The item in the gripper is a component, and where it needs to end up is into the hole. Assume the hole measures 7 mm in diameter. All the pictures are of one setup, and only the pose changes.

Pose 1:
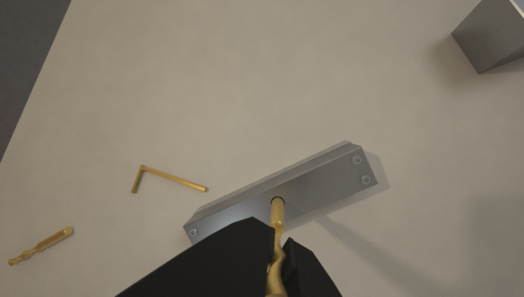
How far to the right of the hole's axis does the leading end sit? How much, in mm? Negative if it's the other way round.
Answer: 0.0
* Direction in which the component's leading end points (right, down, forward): [0.09, -0.11, 0.99]
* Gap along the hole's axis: 0.1 mm

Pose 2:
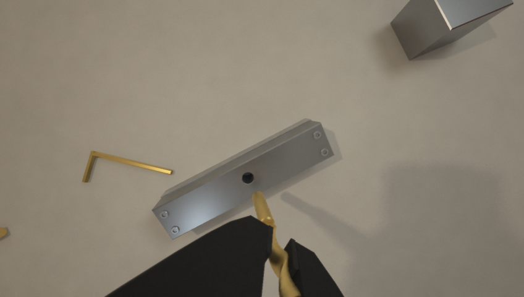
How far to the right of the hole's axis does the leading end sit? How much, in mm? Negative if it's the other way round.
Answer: 3.2
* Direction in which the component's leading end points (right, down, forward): [-0.16, -0.19, 0.97]
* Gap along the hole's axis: 10.3 mm

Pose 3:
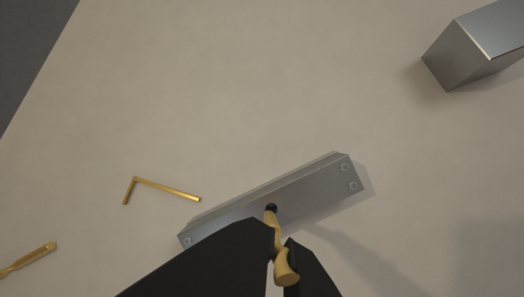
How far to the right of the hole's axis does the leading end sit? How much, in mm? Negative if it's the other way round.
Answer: -1.5
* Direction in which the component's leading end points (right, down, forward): [-0.04, 0.08, 1.00]
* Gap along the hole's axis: 4.6 mm
